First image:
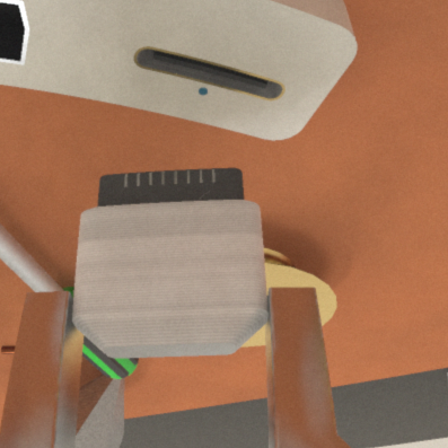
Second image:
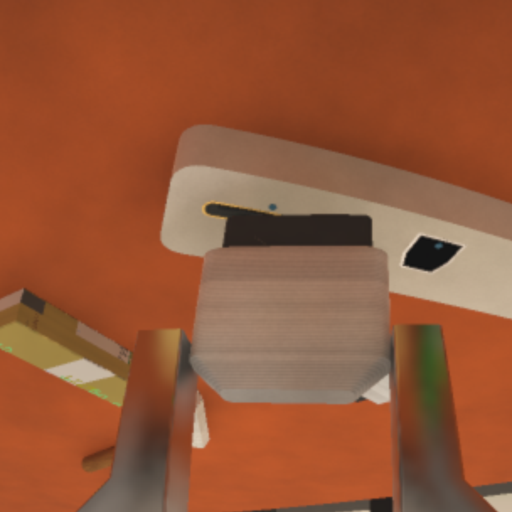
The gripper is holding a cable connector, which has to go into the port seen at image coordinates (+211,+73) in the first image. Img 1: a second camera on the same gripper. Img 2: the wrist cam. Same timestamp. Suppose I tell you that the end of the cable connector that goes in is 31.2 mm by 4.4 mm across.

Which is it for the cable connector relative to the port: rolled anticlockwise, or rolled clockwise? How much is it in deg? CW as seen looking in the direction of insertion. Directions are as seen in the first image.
anticlockwise, 22°
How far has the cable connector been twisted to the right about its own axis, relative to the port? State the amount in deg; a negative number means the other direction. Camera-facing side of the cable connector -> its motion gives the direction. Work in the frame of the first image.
-22
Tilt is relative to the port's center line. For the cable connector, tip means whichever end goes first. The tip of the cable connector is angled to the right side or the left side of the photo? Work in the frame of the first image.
It is angled to the left side.
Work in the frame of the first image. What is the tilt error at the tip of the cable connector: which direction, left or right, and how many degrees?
Left, 2°
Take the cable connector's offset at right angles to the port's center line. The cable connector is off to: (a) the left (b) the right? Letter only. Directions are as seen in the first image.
a
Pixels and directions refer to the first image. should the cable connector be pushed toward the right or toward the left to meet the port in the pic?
toward the right
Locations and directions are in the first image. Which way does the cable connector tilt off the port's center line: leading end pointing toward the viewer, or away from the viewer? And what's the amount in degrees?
toward, 1°
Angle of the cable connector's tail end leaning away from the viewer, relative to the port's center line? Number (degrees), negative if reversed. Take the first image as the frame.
+1
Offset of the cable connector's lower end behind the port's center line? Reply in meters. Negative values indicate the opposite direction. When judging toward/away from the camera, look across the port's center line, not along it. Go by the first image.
+0.0177
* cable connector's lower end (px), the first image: [170, 175]
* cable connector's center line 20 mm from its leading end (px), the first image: [170, 254]
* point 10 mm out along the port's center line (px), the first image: [212, 105]
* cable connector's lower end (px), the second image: [298, 220]
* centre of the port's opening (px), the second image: [267, 219]
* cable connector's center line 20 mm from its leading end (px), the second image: [293, 299]
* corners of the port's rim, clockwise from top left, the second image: [207, 201], [329, 225], [323, 236], [203, 213]
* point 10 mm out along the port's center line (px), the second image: [265, 251]
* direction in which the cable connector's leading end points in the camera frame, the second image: [0.04, -0.93, 0.38]
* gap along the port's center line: 0.0141 m
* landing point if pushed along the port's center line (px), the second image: [300, 172]
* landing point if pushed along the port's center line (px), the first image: [172, 129]
